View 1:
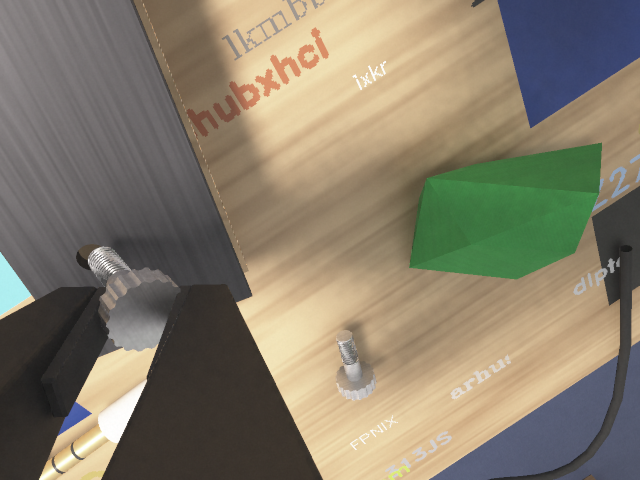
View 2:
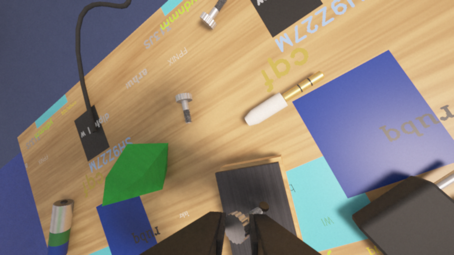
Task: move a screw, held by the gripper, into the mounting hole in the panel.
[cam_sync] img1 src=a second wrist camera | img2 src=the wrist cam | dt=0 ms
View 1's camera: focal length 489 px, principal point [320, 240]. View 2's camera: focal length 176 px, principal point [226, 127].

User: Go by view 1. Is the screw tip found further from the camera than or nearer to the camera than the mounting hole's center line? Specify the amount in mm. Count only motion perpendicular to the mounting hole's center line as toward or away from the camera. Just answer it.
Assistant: nearer, 2.6 mm

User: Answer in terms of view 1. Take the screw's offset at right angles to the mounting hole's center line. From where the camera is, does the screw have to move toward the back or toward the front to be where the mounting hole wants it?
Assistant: back

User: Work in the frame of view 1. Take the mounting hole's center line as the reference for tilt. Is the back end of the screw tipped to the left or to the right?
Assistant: right

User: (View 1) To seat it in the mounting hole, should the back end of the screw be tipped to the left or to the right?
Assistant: left
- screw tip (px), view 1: [102, 258]
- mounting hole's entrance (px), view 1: [92, 257]
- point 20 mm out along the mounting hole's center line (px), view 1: [84, 309]
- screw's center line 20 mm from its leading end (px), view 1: [137, 303]
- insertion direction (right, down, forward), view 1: [-0.31, -0.46, 0.83]
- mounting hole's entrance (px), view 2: [263, 206]
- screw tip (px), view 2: [258, 212]
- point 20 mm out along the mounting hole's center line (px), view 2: [258, 222]
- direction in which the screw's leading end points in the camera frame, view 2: [0.65, 0.02, 0.76]
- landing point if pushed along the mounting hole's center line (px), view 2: [259, 208]
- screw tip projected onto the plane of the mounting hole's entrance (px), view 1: [103, 248]
